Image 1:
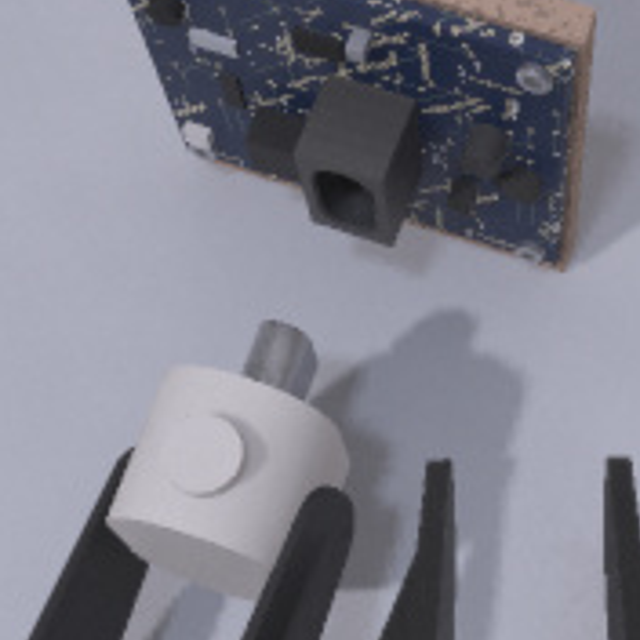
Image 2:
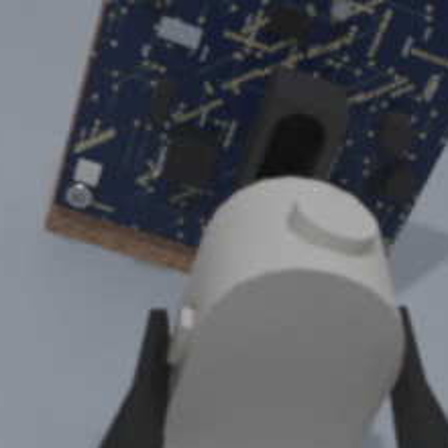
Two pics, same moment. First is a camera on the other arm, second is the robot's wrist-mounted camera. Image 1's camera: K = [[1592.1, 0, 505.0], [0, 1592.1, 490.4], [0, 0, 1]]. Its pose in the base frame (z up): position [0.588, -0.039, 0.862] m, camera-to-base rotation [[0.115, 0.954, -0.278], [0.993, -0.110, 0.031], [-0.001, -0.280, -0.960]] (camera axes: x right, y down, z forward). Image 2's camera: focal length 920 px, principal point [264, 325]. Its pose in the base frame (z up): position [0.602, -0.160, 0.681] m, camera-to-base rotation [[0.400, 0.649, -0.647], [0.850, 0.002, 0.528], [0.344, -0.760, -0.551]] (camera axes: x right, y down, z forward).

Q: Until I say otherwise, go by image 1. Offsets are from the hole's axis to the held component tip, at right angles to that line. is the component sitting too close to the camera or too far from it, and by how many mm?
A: too far from the camera, 6.7 mm

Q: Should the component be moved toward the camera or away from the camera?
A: toward the camera

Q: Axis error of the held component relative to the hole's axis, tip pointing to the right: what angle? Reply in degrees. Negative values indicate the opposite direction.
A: -2

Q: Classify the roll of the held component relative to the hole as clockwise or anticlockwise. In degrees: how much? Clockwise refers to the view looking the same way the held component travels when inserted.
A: 1° anticlockwise

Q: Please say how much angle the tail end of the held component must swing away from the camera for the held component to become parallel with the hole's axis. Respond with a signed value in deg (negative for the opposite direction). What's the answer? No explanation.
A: 0

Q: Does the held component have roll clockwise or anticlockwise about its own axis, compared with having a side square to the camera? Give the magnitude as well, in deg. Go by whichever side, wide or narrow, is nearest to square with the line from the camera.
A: 15° anticlockwise

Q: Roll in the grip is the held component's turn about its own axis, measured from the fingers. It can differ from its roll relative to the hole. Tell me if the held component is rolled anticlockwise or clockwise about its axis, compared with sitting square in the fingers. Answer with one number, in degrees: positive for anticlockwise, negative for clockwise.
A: -20
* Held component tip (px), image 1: [290, 342]
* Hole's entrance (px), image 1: [345, 202]
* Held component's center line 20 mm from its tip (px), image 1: [252, 444]
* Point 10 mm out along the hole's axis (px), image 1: [325, 251]
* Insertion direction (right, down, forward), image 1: [0.32, -0.91, 0.26]
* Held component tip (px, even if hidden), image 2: [273, 248]
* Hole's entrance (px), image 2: [289, 161]
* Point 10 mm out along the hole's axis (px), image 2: [290, 183]
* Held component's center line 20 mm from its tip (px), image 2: [276, 309]
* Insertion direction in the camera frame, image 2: [0.01, -0.59, 0.81]
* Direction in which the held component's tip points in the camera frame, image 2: [-0.02, -0.59, 0.81]
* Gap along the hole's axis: 2.61 cm
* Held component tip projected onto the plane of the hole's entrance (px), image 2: [272, 185]
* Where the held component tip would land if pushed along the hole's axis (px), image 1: [341, 216]
